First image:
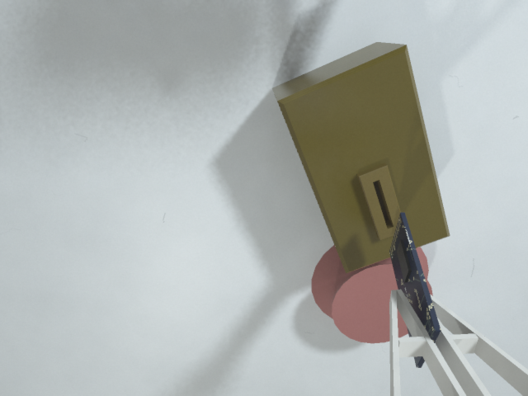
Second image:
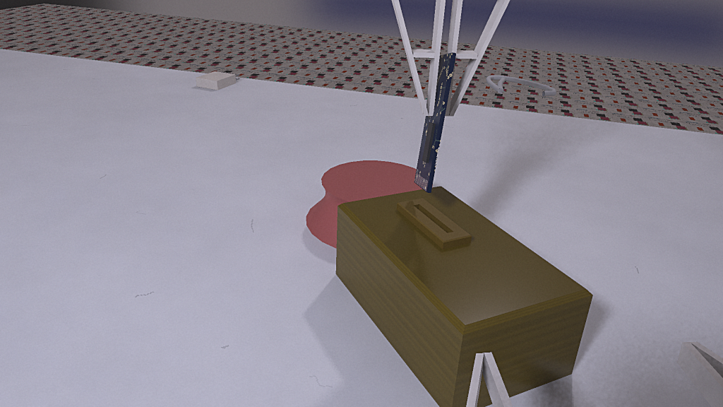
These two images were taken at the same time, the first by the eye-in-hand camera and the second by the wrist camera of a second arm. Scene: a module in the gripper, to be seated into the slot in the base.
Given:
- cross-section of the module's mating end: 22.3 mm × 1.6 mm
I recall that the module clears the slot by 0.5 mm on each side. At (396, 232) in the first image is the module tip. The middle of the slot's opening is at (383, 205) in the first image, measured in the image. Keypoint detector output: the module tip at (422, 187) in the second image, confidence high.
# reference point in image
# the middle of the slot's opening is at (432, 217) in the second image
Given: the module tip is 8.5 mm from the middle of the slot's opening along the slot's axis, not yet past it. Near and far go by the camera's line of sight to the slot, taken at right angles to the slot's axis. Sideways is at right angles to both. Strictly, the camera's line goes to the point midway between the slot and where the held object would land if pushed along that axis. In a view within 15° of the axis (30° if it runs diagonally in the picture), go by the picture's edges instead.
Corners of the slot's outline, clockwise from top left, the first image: (372, 182), (379, 179), (393, 226), (387, 229)
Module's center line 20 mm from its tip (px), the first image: (407, 272)
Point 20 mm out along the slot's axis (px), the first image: (402, 229)
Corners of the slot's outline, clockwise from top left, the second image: (413, 205), (419, 204), (453, 231), (447, 233)
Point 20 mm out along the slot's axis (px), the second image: (438, 167)
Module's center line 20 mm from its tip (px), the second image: (431, 134)
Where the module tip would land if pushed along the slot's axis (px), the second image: (420, 207)
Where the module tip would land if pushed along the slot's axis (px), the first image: (388, 222)
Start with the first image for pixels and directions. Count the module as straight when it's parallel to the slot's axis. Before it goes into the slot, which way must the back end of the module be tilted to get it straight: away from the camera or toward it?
The back end must be tilted 7° toward the camera.
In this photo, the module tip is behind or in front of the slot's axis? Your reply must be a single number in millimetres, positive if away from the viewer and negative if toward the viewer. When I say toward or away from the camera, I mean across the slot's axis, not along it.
8
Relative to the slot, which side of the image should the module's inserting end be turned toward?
Left
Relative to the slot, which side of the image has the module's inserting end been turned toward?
Right
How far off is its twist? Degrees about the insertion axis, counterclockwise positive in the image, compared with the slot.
-21
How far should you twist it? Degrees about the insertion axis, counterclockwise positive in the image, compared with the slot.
+21
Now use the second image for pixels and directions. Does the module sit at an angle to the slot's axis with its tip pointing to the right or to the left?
Left
